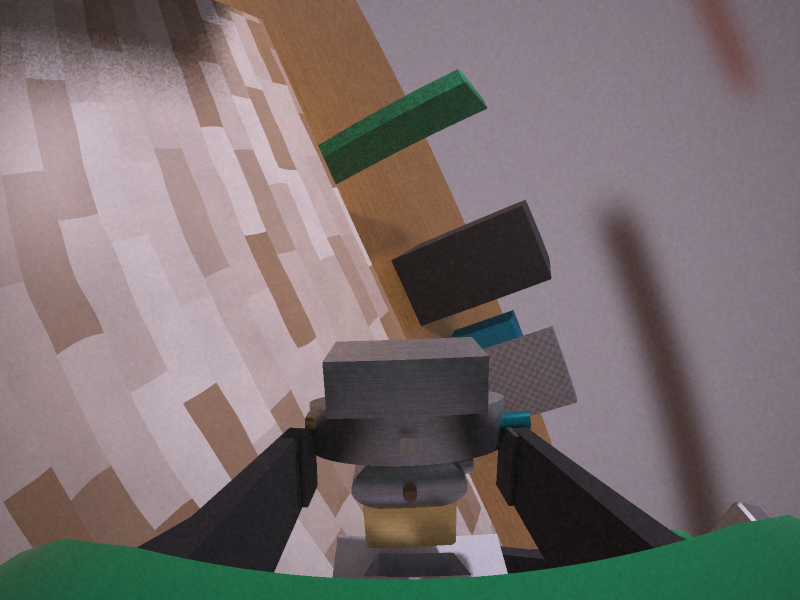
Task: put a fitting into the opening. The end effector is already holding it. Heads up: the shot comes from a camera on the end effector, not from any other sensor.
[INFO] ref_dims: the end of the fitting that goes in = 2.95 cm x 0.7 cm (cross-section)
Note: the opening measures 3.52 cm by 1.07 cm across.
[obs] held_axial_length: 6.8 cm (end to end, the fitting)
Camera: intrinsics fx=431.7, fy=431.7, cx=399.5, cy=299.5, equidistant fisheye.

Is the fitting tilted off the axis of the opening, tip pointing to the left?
No
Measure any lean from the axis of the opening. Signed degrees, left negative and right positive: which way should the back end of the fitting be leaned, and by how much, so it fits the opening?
+4°
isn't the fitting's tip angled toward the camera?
yes
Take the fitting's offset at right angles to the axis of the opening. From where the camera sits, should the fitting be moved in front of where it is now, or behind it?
in front
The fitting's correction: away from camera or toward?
Toward the camera.
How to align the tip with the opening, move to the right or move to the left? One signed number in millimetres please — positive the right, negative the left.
3
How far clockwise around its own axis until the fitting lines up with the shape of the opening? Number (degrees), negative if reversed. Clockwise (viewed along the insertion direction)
-1
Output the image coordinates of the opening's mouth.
(416, 564)
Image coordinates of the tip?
(410, 541)
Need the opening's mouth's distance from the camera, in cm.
15.2 cm
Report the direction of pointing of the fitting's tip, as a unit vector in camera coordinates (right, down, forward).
[0.03, 0.99, 0.11]
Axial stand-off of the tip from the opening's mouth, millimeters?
4 mm
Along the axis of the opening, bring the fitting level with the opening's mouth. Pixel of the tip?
(410, 549)
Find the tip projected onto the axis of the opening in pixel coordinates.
(417, 556)
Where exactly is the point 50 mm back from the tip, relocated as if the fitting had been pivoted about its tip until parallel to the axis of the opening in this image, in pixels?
(418, 418)
